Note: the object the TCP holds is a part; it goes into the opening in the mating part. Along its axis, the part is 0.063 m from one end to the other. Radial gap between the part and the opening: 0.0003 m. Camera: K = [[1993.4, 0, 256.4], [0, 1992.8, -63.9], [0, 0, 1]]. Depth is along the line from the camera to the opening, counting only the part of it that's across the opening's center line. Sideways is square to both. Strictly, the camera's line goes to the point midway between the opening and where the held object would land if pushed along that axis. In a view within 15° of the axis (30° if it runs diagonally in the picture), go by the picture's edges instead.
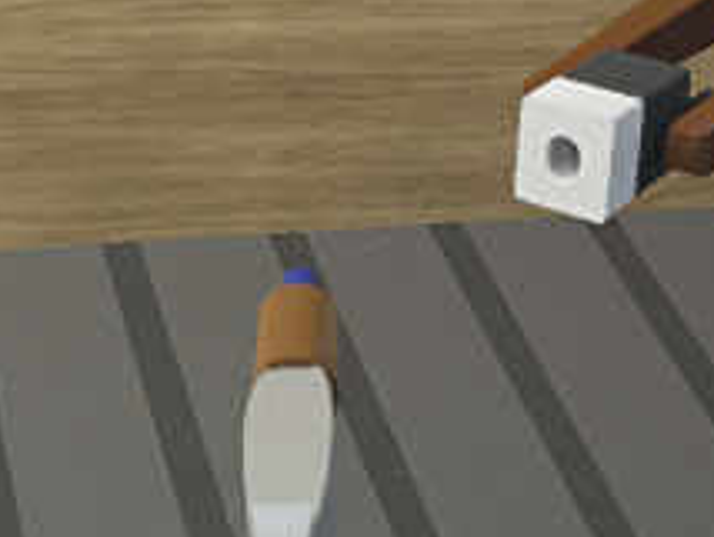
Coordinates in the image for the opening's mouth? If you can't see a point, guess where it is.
(563, 159)
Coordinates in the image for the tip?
(301, 288)
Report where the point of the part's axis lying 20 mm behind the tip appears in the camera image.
(296, 385)
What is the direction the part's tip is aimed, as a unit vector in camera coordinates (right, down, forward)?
[0.05, -0.28, 0.96]
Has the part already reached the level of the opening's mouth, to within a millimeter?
no
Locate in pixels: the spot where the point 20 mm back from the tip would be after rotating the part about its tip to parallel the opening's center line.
(181, 363)
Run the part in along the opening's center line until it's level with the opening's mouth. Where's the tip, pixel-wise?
(523, 146)
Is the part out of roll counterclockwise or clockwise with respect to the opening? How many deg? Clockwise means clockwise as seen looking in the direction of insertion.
6.8° counterclockwise
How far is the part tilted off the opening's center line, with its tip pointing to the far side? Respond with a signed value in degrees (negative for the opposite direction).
25.3
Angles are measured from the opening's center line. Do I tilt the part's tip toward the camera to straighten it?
Yes.
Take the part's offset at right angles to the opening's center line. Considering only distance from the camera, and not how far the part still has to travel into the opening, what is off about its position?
It is too far from the camera
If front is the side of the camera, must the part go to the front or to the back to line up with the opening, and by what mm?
To the front, 3.7 mm.
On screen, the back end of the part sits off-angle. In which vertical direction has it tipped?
Down
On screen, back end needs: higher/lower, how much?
Higher, 21.5°
